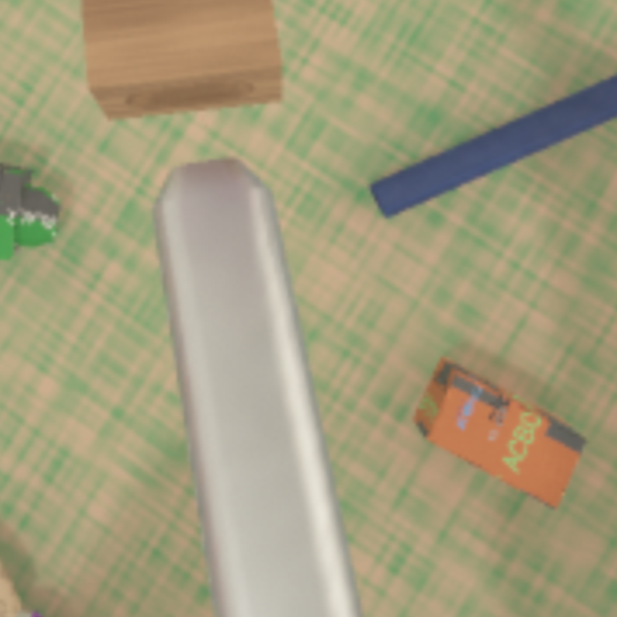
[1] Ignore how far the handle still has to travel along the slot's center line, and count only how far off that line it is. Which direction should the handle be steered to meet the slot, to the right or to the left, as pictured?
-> It should be steered to the left.

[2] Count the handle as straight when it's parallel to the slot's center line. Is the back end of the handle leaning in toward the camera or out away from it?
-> toward

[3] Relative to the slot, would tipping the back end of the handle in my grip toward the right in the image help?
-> No
